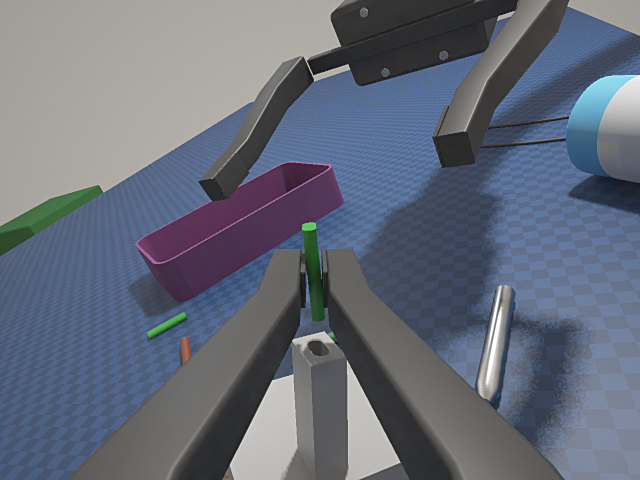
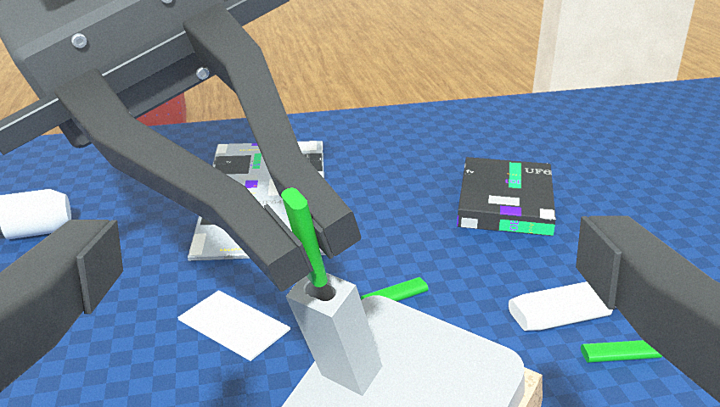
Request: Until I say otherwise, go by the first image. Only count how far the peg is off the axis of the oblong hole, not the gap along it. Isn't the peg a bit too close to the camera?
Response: No

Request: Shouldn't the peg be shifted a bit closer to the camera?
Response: Yes

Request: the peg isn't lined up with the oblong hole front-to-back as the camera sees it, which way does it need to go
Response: forward, toward the camera

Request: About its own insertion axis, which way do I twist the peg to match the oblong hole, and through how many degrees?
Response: Counterclockwise, through 23 degrees.

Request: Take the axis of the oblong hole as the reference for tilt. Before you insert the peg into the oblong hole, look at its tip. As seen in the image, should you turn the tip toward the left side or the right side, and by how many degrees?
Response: The left side, 4 degrees
